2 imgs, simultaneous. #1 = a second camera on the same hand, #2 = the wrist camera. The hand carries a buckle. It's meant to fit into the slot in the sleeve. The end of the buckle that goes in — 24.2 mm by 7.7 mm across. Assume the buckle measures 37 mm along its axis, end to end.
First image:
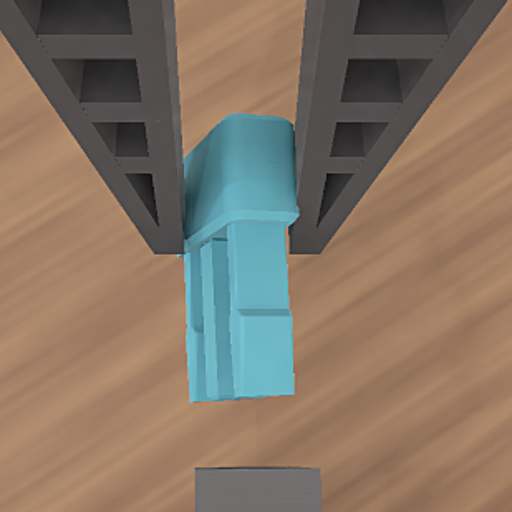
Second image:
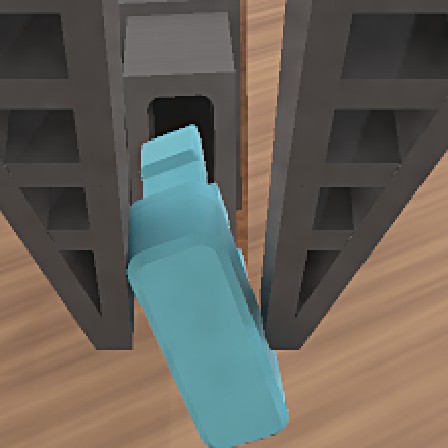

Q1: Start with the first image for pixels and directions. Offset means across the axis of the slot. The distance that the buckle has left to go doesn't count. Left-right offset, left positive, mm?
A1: 1.4 mm
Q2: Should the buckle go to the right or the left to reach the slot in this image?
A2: The right
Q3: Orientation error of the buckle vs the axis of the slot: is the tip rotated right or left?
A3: right
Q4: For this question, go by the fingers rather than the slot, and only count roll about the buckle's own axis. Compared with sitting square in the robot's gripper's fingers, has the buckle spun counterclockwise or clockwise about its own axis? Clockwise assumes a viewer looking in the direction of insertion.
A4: counterclockwise
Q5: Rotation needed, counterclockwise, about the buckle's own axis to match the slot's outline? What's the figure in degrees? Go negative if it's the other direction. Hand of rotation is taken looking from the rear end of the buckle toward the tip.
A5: -17
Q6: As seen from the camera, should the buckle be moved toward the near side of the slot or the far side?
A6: far
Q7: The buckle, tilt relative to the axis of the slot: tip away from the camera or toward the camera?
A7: away
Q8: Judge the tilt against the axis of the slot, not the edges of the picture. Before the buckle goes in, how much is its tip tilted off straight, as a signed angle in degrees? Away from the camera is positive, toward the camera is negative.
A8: +3°
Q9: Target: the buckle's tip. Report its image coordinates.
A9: [238, 398]
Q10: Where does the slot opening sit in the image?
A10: [249, 467]
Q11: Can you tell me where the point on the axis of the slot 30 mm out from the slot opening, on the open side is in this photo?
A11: [246, 260]
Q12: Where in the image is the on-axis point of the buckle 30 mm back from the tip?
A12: [228, 191]
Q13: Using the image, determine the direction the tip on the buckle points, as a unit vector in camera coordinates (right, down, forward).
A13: [0.04, 0.99, -0.12]
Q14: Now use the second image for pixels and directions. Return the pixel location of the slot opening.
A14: [183, 181]
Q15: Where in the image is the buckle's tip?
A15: [195, 205]
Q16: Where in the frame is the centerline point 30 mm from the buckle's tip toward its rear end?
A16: [209, 321]
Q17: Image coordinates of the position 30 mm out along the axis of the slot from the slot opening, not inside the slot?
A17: [186, 295]
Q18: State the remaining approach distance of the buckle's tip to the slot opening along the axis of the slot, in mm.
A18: 9.7 mm
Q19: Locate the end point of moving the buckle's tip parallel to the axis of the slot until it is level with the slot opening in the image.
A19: [193, 173]
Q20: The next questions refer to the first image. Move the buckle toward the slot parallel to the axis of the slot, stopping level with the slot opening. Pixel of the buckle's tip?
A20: [239, 468]
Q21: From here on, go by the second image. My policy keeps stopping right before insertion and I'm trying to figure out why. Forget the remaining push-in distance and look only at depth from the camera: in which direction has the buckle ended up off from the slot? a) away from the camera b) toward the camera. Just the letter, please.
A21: b
